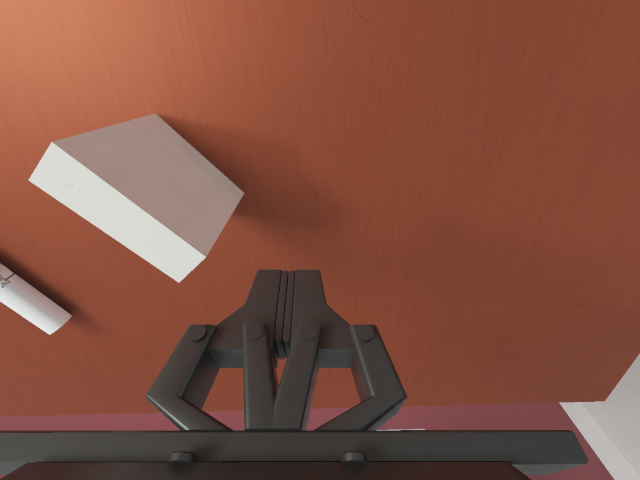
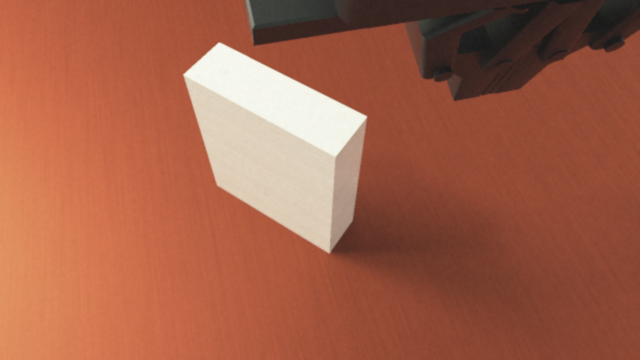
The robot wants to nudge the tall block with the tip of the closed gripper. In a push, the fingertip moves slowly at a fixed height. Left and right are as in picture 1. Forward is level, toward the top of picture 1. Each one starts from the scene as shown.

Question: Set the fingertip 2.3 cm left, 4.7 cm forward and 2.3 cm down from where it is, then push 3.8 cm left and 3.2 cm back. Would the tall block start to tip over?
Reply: Yes.

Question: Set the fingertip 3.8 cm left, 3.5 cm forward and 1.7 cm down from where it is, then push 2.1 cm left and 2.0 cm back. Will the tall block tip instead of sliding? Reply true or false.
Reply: true

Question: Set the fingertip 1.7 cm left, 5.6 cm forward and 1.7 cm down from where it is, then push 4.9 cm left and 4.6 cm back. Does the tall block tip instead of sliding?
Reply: Yes.
